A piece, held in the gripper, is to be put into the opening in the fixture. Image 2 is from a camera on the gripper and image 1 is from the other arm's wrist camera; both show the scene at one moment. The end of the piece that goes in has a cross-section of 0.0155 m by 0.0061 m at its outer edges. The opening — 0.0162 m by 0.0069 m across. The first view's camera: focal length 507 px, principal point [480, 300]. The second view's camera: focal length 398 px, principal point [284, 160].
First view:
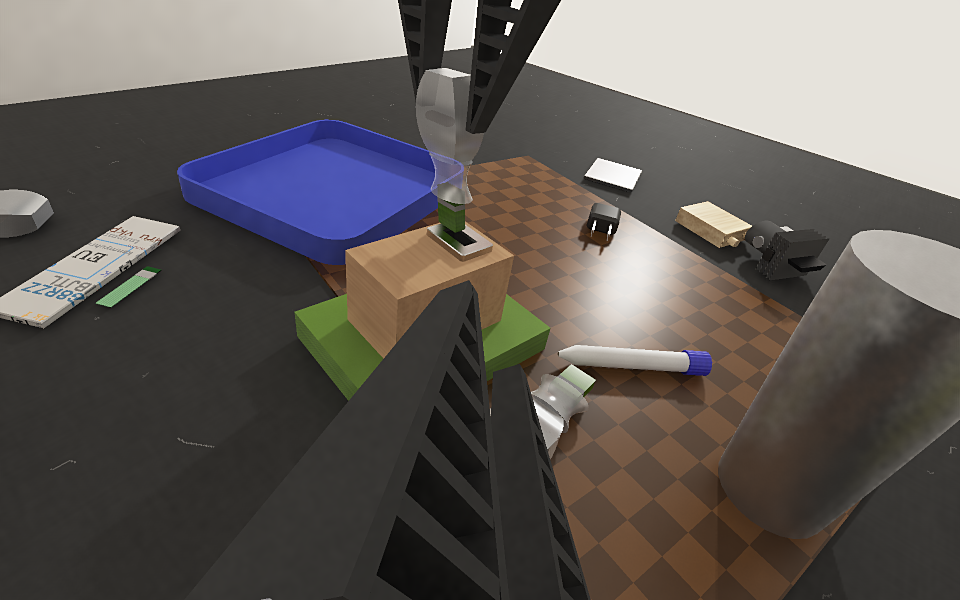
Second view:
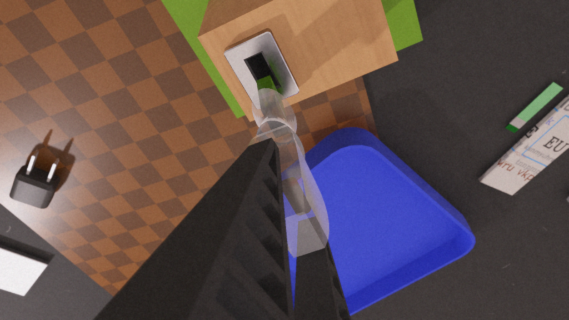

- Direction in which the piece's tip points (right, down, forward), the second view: [-0.14, -0.70, 0.70]
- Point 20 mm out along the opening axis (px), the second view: [263, 98]
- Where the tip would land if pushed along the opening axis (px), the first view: [451, 228]

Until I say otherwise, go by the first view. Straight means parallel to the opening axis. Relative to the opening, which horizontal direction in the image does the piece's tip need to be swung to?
Left

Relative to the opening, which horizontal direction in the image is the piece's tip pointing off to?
Right

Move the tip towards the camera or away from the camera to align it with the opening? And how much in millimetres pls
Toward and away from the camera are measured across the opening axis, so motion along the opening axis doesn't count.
Towards, 6 mm
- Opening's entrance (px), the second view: [262, 73]
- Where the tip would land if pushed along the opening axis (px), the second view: [269, 89]

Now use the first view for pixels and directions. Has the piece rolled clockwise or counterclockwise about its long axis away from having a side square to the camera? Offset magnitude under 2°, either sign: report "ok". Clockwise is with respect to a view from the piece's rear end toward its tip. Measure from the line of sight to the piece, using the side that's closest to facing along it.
Counterclockwise
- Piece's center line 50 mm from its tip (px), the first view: [449, 127]
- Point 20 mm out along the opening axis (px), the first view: [464, 200]

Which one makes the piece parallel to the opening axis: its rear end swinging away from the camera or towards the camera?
Towards

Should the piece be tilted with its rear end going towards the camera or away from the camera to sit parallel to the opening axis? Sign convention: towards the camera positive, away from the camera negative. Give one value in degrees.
+3.2
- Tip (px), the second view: [269, 91]
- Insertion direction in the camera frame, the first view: [-0.13, 0.79, 0.60]
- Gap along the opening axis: 2 mm
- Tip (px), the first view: [451, 225]
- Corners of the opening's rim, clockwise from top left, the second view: [246, 60], [261, 53], [278, 86], [264, 92]
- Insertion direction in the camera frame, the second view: [-0.05, -0.64, 0.77]

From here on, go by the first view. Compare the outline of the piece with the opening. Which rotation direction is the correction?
Counterclockwise

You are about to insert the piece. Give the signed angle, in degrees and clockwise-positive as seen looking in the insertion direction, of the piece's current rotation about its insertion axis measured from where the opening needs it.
+4.0°

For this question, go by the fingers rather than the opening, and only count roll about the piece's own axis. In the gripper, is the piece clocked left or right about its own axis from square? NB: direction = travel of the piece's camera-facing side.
Left
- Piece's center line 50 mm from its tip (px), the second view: [286, 177]

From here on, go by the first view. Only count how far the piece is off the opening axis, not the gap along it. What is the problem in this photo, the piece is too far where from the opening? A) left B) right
A

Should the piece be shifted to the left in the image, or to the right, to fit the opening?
It should be shifted to the right.
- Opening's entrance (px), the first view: [459, 235]
